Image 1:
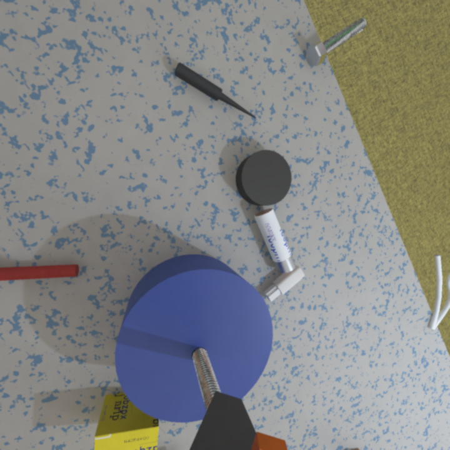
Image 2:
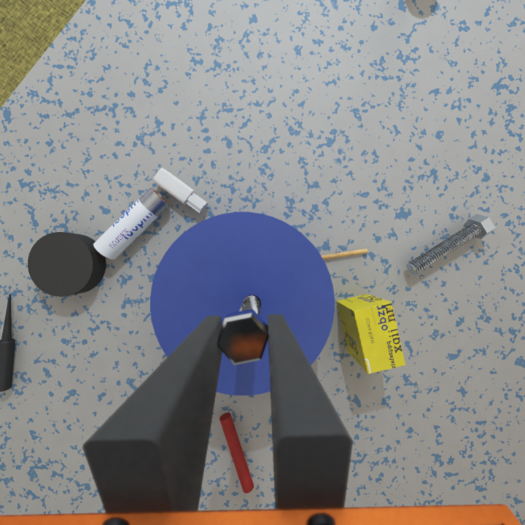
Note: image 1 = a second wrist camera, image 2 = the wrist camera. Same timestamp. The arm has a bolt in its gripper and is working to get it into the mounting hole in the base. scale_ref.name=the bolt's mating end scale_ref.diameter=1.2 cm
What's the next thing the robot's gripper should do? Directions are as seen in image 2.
It's lined up and straight, so slide it straight in.

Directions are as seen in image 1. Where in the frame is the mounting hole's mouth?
(199, 354)

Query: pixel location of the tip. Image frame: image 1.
(199, 354)

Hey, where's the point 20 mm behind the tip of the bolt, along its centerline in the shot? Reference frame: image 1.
(204, 371)

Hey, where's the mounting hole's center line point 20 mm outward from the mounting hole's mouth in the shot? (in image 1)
(204, 371)

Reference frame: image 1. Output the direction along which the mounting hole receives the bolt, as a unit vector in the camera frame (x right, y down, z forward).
[-0.28, -0.09, 0.96]

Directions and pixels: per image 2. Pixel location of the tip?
(251, 303)

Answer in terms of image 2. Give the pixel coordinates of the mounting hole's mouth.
(252, 303)

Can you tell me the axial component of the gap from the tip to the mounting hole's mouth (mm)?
0

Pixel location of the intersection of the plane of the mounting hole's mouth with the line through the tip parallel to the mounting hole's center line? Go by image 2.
(251, 303)

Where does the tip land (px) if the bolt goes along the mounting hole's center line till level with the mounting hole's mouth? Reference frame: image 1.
(199, 354)
